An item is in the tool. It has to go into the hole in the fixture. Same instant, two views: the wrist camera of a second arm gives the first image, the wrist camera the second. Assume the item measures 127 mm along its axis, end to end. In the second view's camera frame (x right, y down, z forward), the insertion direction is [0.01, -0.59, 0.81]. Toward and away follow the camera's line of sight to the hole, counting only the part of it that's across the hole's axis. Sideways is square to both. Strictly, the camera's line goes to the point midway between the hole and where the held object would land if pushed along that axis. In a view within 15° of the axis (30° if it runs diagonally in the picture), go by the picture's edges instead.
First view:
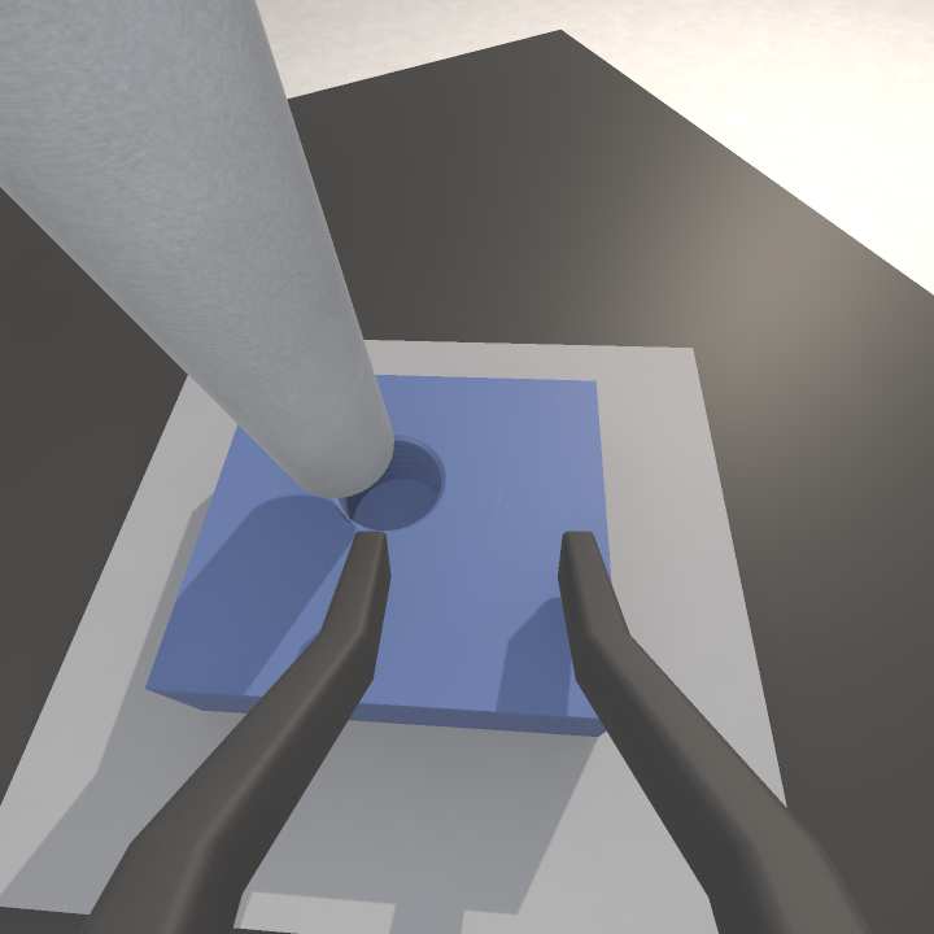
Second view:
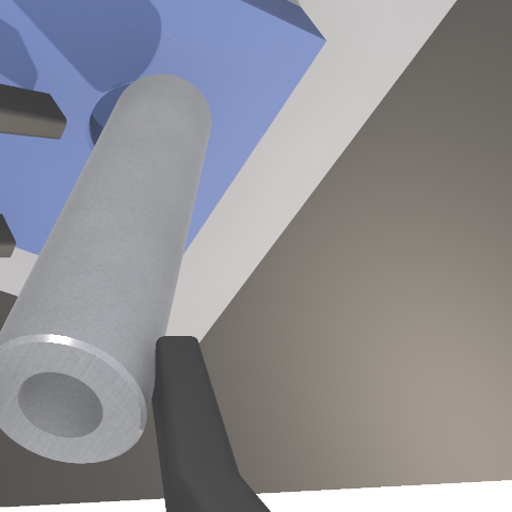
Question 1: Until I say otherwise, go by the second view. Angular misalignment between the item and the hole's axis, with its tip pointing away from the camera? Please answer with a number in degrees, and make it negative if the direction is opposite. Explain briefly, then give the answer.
Tip at (162,121)
50 mm back along its center line: (134,196)
If it were straight, that would be at (181,208)
The difference has a component of 16.5 px towards the camera
At about 3.23 px/mm, that's 16.5 / 3.23 = 5.1 mm
Its back end leans asin(5.1 / 50) = 6° that way, so its tip points away from the camera
So: 6
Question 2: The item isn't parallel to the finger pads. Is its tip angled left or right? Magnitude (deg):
Right, 14 degrees
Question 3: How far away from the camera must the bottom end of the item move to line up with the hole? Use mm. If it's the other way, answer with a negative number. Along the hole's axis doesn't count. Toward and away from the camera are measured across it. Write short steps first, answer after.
The second view: tip at (162,121), hole at (135,127)
The first view: tip at (338,444), hole at (388,481)
Let g be the gap along the axis, d the offset away from the second view's camera, and s the offset to the right in the second view
s ≈ 8.9 mm
In the second view it looks -0.6 mm out along the axis: 0.46 g + 0.89 d - 0.03 s = -0.6
In the first view it looks -10.3 mm across the axis (right is positive): 0.96 d - 0.26 s = -10.3
Solving: g = 15.4 mm, d = -8.3 mm
So: 8.3
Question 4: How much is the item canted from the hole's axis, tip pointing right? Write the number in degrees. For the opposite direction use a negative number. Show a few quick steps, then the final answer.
Tip at (162,121)
50 mm back along its center line: (134,196)
If it were straight, that would be at (181,208)
The difference has a component of 43.7 px left
At about 3.89 px/mm, that's 43.7 / 3.89 = 11.2 mm
Its back end leans asin(11.2 / 50) = 13° that way, so its tip points right
So: 13
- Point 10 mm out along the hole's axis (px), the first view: (383,462)
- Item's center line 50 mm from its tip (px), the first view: (282,352)
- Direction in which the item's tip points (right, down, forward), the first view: [-0.01, 0.31, 0.95]
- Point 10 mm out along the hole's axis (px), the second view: (137,141)
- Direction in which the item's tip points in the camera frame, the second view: [0.25, -0.53, 0.81]
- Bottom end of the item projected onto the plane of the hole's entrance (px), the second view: (157,100)
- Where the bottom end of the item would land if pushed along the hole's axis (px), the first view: (350,473)
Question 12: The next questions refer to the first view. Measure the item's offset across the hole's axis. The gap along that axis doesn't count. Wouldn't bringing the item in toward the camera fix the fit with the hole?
Yes
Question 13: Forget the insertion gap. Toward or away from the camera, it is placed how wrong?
Too far away from the camera
